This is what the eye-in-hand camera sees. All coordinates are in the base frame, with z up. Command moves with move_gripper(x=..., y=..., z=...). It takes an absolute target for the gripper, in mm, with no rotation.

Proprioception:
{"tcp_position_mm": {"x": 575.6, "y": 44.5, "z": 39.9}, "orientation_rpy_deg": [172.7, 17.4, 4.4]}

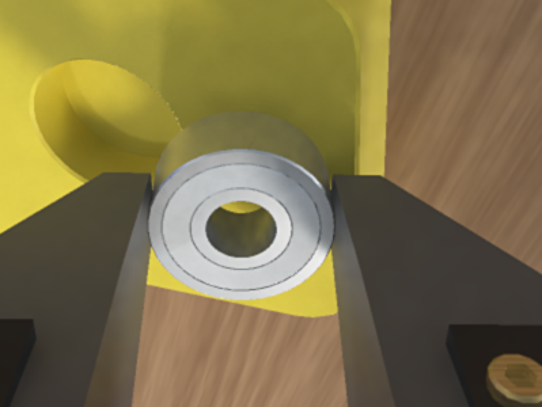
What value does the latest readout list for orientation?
[172.7, 17.4, 4.4]

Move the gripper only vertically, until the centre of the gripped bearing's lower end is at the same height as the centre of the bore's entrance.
move_gripper(x=575.6, y=44.5, z=35.1)
